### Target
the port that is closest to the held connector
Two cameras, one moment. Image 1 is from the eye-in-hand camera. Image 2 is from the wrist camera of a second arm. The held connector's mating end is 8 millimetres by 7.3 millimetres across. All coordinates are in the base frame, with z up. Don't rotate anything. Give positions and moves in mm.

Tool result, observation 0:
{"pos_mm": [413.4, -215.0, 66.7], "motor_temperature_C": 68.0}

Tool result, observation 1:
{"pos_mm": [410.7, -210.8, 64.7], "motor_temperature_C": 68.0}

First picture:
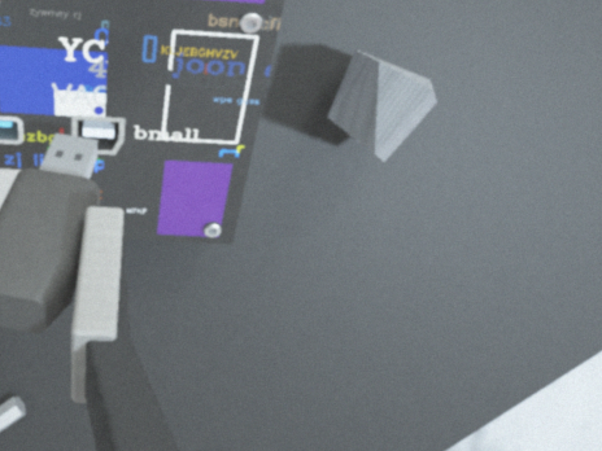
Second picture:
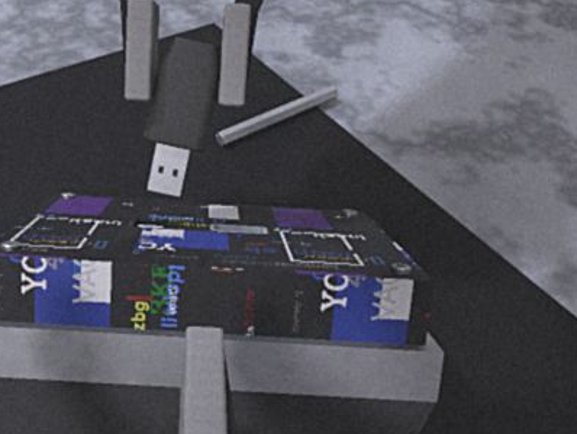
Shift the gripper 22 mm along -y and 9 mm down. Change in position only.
[0.0, -22.0, -9.0]
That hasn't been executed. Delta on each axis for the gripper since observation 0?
[-2.7, 4.2, -2.0]
